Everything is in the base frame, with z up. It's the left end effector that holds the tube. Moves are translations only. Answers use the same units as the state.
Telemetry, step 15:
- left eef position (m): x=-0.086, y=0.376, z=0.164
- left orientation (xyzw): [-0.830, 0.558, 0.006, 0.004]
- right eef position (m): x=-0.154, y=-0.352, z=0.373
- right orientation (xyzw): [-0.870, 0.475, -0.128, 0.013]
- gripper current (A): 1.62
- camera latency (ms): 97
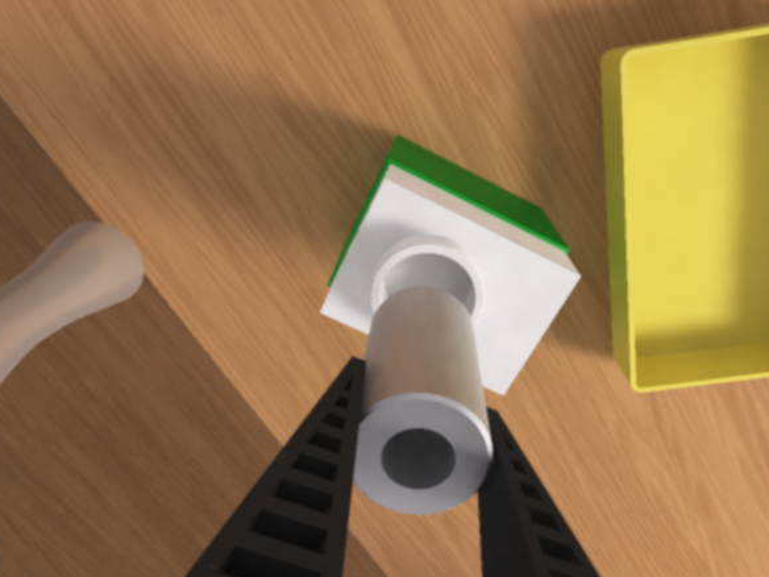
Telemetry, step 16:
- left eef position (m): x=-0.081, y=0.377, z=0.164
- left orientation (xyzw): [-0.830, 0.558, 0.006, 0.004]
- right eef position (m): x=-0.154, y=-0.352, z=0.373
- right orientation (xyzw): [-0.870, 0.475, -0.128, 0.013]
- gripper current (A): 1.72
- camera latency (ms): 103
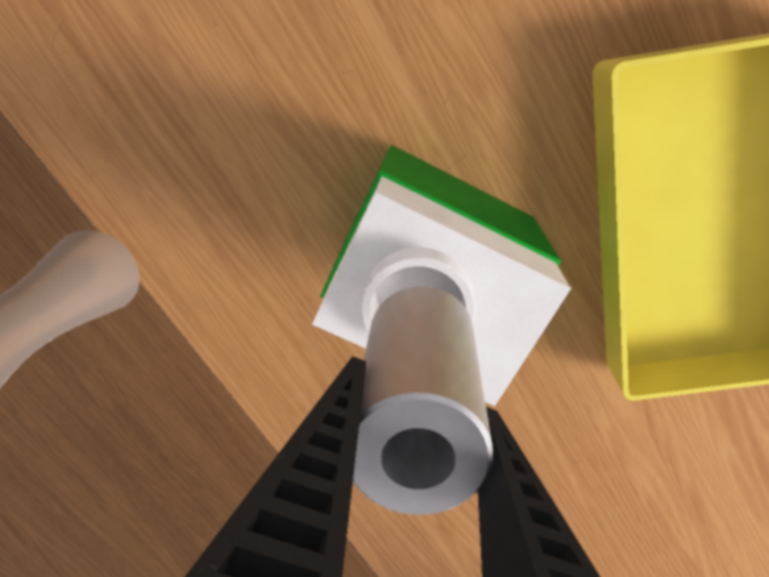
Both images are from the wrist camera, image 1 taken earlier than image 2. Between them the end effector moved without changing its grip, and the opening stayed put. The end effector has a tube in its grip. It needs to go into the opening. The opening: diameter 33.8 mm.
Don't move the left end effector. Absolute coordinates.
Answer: x=-0.081, y=0.377, z=0.164
